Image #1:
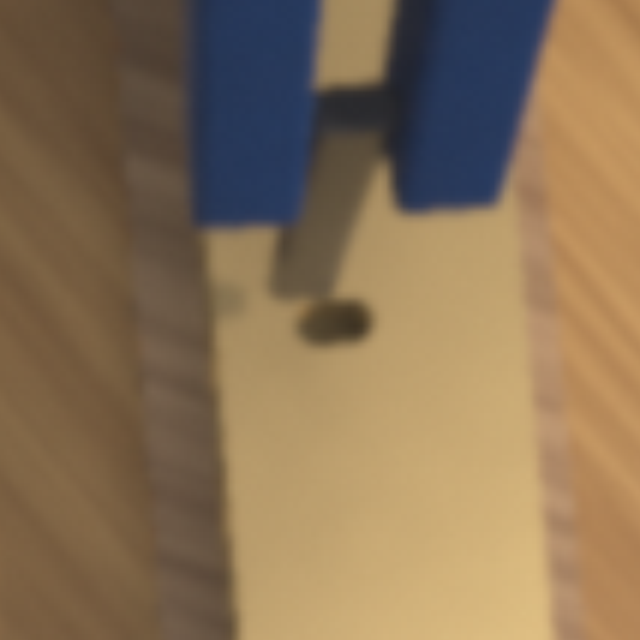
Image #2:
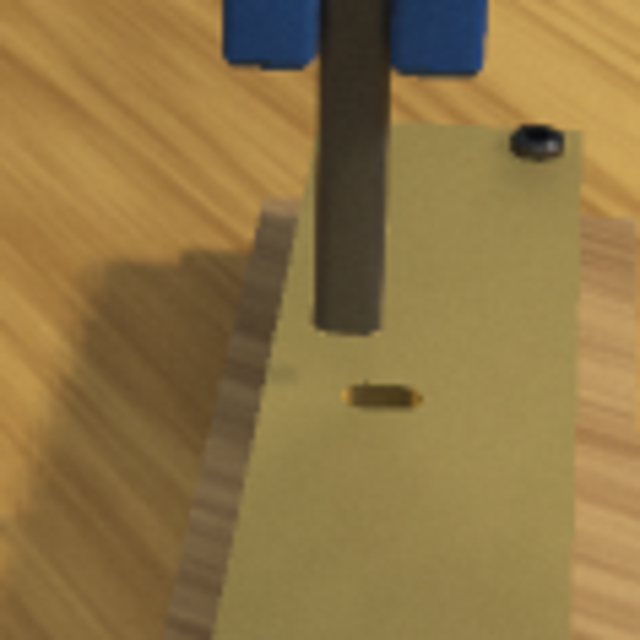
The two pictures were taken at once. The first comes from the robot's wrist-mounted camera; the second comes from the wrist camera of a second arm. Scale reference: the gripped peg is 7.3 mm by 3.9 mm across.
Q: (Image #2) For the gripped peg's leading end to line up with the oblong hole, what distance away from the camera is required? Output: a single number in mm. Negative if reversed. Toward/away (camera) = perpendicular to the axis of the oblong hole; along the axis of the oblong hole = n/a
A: -2.2
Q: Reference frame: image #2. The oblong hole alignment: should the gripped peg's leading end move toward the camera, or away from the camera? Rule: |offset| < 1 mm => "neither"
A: toward
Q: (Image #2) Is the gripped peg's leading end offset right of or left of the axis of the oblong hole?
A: left
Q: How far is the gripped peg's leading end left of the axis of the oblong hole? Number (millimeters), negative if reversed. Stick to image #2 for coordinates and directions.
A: 3.9
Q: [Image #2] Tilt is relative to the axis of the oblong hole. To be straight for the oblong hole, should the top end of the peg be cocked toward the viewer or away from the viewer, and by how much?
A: Away from the viewer, 2.3°
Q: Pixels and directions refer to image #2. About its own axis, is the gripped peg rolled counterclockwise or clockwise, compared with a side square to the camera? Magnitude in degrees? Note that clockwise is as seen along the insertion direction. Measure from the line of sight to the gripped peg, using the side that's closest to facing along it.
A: Unclear from this view: somewhere between 21.0° clockwise and 13.0° counterclockwise. A closer look or another angle would help.
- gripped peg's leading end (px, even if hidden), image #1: [301, 282]
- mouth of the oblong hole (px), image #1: [334, 322]
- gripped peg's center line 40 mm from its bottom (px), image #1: [352, 113]
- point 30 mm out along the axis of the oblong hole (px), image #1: [373, 205]
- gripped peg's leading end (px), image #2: [347, 328]
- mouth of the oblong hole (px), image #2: [382, 397]
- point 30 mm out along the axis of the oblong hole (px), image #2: [391, 142]
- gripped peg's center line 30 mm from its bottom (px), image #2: [354, 72]
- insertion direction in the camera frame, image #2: [0.01, 0.85, 0.52]
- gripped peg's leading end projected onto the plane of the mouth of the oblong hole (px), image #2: [346, 384]
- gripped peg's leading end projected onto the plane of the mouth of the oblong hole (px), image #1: [295, 306]
